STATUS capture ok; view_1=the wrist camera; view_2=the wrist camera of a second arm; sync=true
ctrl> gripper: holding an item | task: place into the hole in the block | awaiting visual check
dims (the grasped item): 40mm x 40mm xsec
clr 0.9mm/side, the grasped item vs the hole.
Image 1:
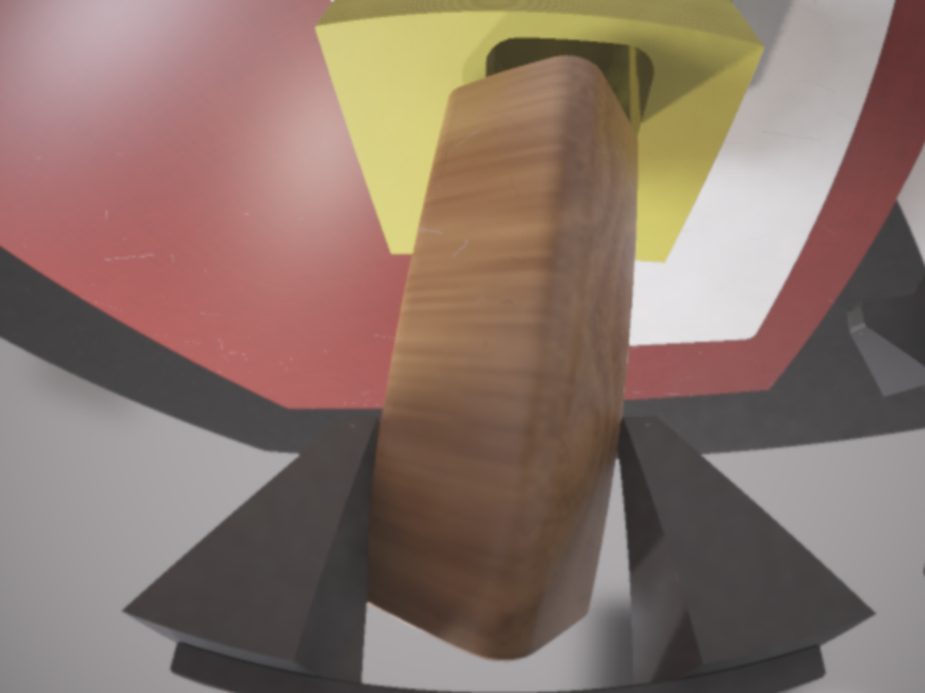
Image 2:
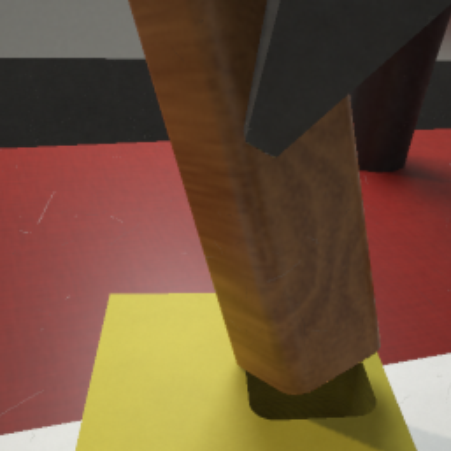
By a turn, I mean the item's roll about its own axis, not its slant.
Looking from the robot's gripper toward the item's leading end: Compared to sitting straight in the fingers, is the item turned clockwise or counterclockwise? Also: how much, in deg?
Counterclockwise, 31 deg
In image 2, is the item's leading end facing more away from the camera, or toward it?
Away
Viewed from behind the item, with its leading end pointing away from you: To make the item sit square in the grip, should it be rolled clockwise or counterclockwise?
Clockwise
